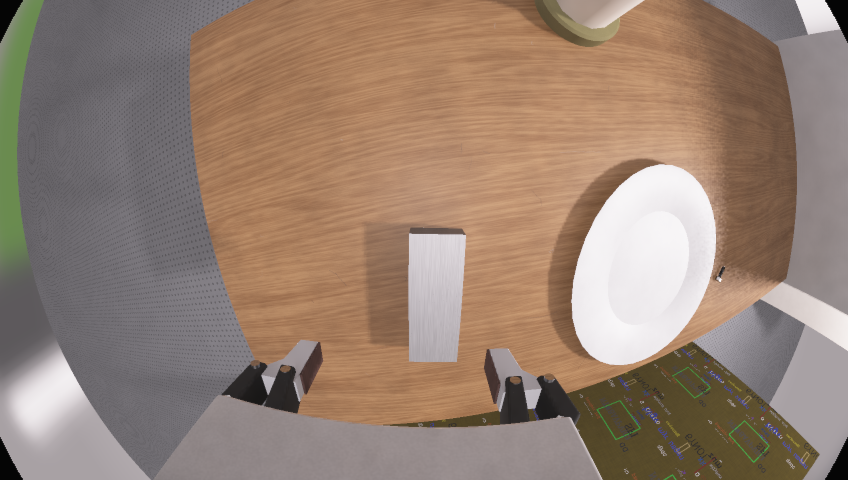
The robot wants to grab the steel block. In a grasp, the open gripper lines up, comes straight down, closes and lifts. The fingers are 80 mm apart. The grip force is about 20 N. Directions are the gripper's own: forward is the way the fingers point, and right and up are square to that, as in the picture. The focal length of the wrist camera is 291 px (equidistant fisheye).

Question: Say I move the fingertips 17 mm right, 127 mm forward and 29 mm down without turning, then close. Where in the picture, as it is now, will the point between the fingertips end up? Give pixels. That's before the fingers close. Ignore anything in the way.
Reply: (430, 300)

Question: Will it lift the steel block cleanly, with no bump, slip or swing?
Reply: Yes
